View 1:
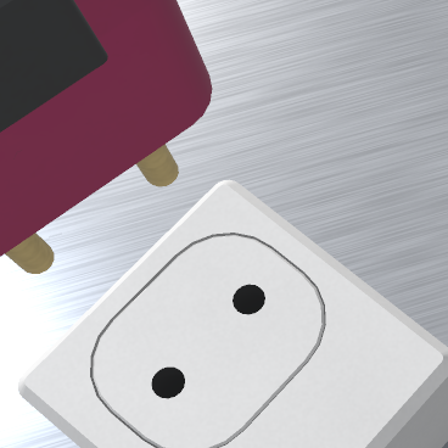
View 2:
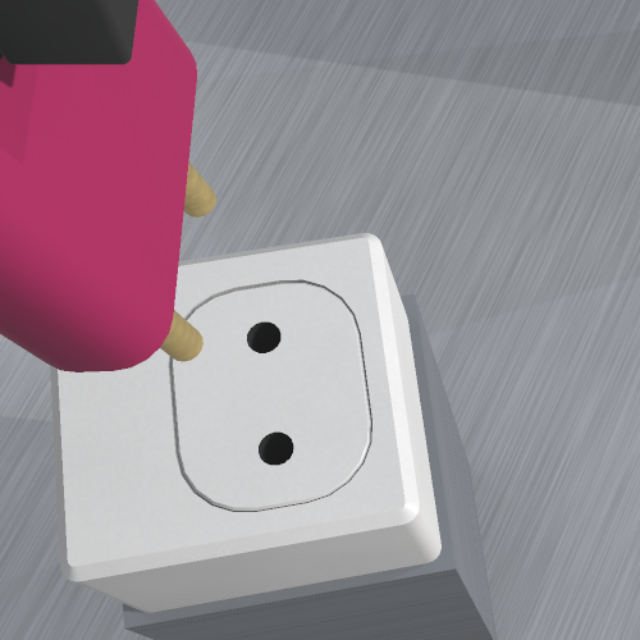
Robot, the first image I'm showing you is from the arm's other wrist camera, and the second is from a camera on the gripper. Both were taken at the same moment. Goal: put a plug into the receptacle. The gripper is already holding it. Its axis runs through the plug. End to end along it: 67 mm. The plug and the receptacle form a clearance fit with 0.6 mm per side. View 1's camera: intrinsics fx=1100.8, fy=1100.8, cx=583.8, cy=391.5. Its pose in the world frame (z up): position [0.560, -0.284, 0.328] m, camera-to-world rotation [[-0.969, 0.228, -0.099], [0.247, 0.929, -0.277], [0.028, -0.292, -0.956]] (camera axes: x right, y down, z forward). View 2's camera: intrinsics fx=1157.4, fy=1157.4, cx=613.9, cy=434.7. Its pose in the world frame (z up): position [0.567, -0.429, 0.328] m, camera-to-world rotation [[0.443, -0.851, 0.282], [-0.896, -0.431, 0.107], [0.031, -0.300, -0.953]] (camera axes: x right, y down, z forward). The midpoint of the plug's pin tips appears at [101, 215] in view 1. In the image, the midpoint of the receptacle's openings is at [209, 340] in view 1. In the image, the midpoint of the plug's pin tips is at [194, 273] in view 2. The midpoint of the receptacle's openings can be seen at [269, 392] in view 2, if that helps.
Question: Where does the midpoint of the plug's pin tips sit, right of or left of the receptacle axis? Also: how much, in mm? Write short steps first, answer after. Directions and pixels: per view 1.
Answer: Bottom at [101, 215], receptacle at [209, 340]
Gap along the axis ≈ 43.8 mm
Pushed straight in, it lands at [203, 332]
Its miss has a component of 6.5 px left
Scale that way ≈ 6.04 px/mm
Offset = 6.5 / 6.04 = 1.1 mm
=> Left, 1.1 mm
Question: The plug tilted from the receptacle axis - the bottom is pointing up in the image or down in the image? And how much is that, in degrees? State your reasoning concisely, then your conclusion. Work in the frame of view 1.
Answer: Bottom at [101, 215]
20 mm back along its center line: [44, 147]
If it were straight, that would be at [31, 135]
The difference has a component of 10.9 px down in the image
At about 8.07 px/mm, that's 10.9 / 8.07 = 1.4 mm
Its upper end leans asin(1.4 / 20) = 4° that way, so its bottom points up in the image
=> Up, 4°
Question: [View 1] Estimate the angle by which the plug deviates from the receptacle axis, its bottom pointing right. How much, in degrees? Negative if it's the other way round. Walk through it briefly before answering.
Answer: Bottom at [101, 215]
20 mm back along its center line: [44, 147]
If it were straight, that would be at [31, 135]
The difference has a component of 14.5 px right
At about 9.07 px/mm, that's 14.5 / 9.07 = 1.6 mm
Its upper end leans asin(1.6 / 20) = 5° that way, so its bottom points left
=> -5
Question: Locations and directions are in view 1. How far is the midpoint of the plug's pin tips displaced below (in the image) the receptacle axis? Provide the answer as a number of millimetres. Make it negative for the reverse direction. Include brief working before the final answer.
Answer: Bottom at [101, 215], receptacle at [209, 340]
Gap along the axis ≈ 43.8 mm
Pushed straight in, it lands at [203, 332]
Its miss has a component of 8.3 px up in the image
Scale that way ≈ 5.67 px/mm
Offset = 8.3 / 5.67 = 1.5 mm
=> -1.5
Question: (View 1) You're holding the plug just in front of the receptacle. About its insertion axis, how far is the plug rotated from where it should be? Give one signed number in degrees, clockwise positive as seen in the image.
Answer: +10°
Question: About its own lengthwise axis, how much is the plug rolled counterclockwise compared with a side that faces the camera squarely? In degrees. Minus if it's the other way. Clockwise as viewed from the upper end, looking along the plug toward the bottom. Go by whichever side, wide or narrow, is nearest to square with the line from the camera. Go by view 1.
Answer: 0
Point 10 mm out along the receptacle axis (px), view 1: [190, 319]
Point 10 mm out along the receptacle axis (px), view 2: [253, 369]
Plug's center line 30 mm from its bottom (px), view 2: [65, 145]
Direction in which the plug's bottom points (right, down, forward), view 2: [0.07, 0.28, 0.96]
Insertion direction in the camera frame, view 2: [-0.03, 0.30, 0.95]
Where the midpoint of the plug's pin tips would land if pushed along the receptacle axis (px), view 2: [281, 393]
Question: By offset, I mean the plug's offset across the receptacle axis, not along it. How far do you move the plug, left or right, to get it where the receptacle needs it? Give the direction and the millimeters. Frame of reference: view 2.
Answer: 1.8 mm left
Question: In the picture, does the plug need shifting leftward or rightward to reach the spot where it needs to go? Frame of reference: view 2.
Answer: It needs shifting leftward.
